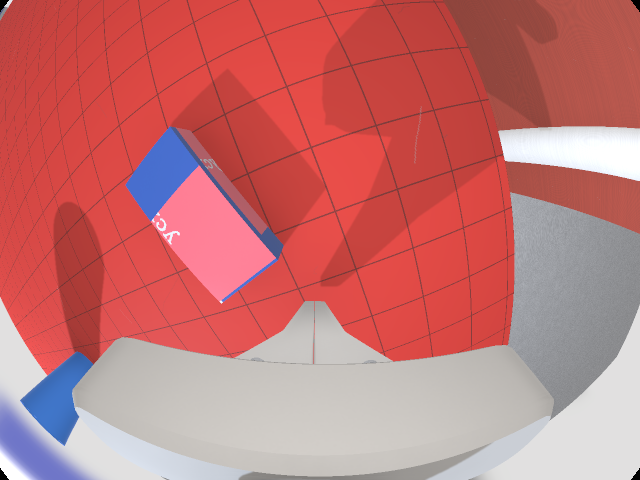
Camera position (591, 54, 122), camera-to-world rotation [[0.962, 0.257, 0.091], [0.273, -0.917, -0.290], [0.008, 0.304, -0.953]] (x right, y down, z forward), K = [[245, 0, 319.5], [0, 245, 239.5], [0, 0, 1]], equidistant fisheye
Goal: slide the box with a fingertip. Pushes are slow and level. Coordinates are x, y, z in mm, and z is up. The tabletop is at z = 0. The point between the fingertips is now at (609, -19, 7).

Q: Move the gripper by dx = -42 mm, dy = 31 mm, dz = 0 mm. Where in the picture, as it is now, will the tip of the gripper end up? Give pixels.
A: (250, 232)

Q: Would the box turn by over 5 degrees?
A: Yes

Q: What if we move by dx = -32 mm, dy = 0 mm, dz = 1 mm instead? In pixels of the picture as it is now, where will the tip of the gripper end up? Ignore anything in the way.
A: (258, 291)
